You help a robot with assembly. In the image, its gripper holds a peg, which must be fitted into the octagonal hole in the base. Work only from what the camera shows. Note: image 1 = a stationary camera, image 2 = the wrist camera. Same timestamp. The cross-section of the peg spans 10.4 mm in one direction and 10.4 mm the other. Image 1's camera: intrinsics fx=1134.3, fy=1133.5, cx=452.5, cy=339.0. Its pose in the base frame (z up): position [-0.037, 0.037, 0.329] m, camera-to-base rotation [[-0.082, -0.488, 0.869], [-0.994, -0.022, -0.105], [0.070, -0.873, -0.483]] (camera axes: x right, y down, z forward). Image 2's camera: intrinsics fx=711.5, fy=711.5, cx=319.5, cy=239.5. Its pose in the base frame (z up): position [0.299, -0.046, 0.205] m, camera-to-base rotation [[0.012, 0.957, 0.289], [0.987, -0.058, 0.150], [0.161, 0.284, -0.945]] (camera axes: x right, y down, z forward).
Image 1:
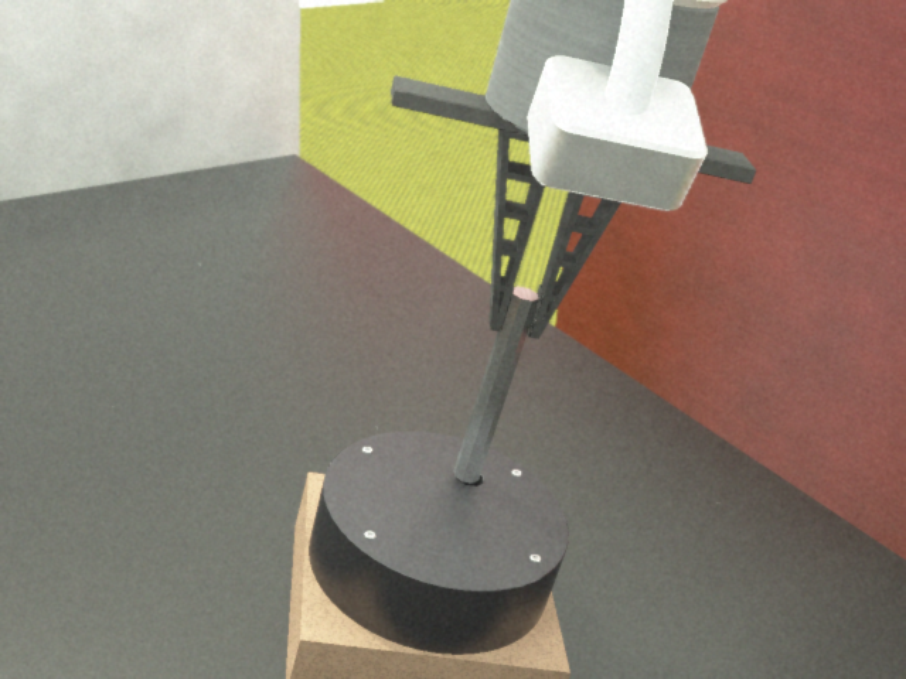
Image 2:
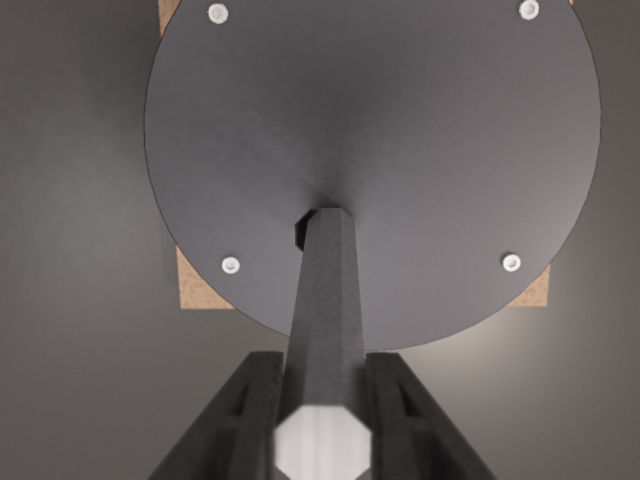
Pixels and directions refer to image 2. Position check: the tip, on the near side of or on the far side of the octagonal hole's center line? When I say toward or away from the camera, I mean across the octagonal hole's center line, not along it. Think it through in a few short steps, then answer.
Image 2: tip at (331, 230), octagonal hole at (321, 234)
Image 1: tip at (466, 474), octagonal hole at (469, 476)
Let g be the gap along the axis, d the offset away from image 2's camera, and s the offset to the right in image 2
s ≈ 2.1 mm
In image 2 it looks -1.0 mm out along the axis: 0.28 g + 0.96 d - 0.02 s = -1.0
In image 1 it looks 0.3 mm out along the axis: 0.83 g + 0.54 d - 0.14 s = 0.3
Solving: g = 1.7 mm, d = -1.5 mm
So: near side
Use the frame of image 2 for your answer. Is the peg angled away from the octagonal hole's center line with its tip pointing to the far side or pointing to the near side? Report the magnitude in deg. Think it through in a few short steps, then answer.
If it were straight, the peg would be seen about 16° from end-on
It's seen about 16° from end-on
Its tail end leans 16 - 16 = 0°
So: 0°
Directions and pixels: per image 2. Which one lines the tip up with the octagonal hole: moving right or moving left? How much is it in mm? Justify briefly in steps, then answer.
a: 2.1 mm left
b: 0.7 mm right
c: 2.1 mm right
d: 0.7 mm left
Tip at (331, 230), octagonal hole at (321, 234)
Gap along the axis ≈ 1.7 mm
Pushed straight in, it lands at (331, 228)
Its miss has a component of 9.3 px right
Scale that way ≈ 4.39 px/mm
Offset = 9.3 / 4.39 = 2.1 mm
So: a
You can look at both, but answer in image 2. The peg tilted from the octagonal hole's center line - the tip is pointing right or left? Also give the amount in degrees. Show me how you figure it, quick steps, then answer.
Tip at (331, 230)
50 mm back along its center line: (327, 318)
If it were straight, that would be at (332, 317)
The difference has a component of 5.3 px left
At about 6.32 px/mm, that's 5.3 / 6.32 = 0.8 mm
Its tail end leans asin(0.8 / 50) = 1° that way, so its tip points right
So: right, 1°
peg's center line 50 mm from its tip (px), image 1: (499, 373)
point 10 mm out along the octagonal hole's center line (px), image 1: (475, 457)
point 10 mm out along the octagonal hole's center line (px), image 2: (321, 247)
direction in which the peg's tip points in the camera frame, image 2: [0.03, -0.29, 0.96]
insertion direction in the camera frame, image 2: [0.01, -0.29, 0.96]
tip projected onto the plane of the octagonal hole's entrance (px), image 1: (465, 478)
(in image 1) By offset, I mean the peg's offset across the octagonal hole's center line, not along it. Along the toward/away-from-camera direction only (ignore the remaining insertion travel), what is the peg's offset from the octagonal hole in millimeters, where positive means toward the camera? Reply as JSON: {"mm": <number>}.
{"mm": 2.0}
